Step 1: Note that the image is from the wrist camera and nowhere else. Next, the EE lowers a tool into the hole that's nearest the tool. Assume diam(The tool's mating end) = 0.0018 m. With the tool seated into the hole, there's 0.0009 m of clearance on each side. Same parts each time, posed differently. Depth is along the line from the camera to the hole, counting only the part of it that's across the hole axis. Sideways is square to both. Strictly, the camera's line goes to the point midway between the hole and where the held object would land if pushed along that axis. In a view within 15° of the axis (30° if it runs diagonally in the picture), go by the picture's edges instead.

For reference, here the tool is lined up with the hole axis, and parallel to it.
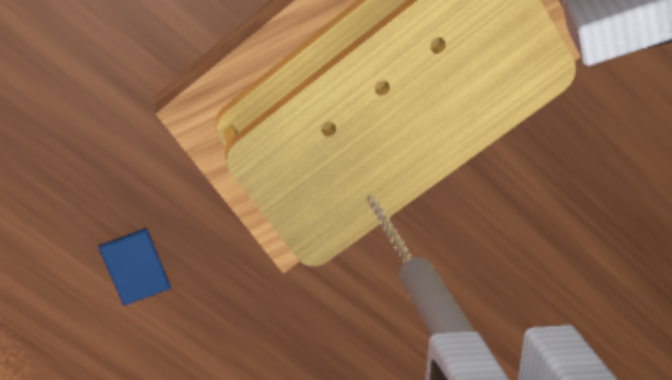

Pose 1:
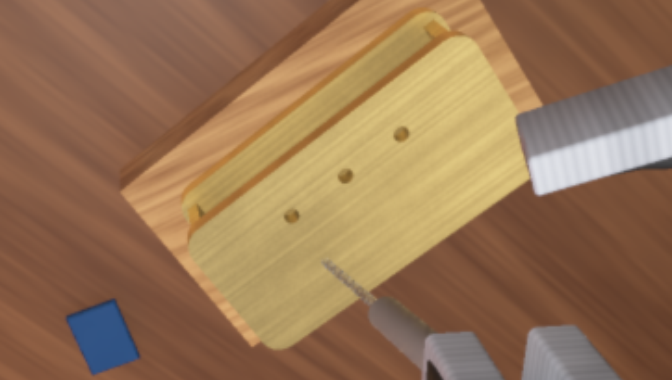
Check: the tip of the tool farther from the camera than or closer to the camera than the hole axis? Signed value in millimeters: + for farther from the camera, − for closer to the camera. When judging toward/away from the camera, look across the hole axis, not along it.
-2.2
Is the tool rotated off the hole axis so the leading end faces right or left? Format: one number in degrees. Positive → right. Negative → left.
-9
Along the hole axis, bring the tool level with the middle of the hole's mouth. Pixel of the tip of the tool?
(298, 203)

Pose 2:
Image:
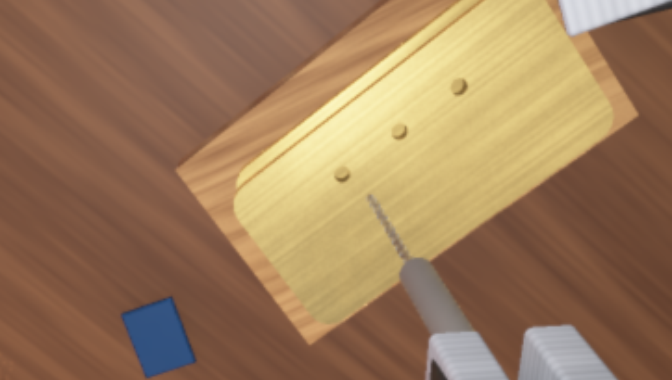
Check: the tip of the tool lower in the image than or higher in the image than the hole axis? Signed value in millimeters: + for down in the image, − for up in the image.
-0.3
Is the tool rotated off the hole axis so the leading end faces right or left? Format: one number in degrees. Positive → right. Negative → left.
-7
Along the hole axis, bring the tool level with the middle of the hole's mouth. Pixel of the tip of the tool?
(358, 173)
